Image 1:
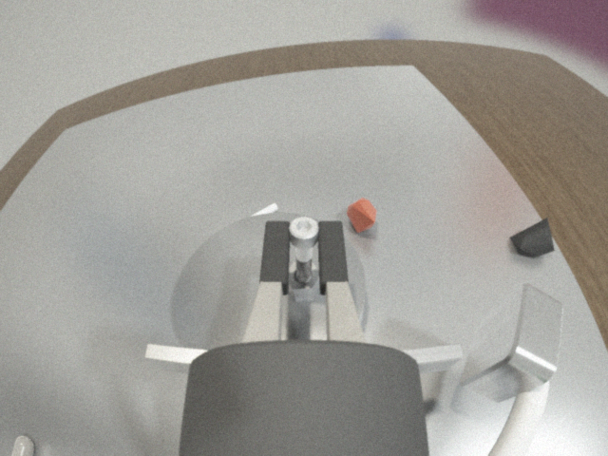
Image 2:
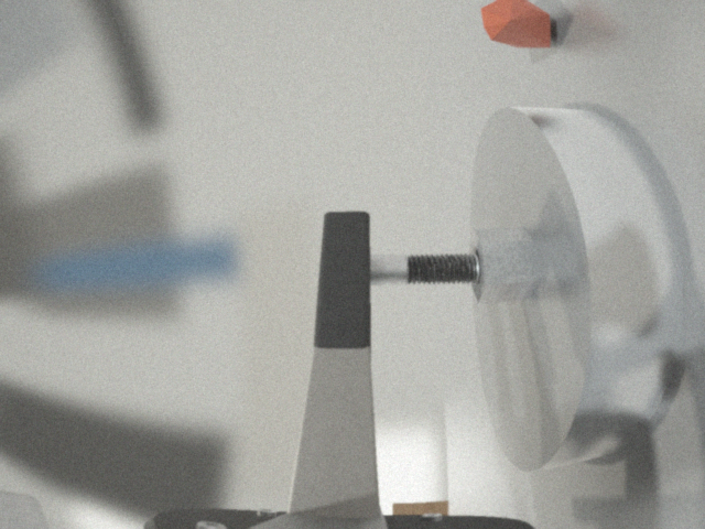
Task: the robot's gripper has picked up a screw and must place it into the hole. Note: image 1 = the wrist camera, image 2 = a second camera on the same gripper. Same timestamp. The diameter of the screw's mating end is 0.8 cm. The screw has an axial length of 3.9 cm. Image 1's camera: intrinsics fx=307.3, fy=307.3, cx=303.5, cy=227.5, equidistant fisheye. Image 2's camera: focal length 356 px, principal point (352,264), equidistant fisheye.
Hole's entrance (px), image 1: (302,274)
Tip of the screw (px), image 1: (303,276)
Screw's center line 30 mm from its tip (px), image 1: (303,239)
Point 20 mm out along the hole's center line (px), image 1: (297,252)
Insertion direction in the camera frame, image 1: [0.10, 0.66, 0.74]
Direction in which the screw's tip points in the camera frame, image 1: [0.00, 0.66, 0.75]
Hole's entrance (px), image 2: (476,266)
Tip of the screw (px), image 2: (475,268)
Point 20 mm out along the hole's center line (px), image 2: (400,271)
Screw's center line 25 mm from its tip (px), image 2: (379,269)
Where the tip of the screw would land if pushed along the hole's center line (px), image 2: (477,268)
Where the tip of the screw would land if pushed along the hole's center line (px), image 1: (304,276)
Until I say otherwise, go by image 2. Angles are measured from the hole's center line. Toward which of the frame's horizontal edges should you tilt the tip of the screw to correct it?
Toward the top edge
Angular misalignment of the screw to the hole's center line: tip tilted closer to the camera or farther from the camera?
Farther
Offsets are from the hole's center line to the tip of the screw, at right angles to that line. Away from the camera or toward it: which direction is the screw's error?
Toward the camera.
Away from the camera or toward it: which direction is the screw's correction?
Away from the camera.
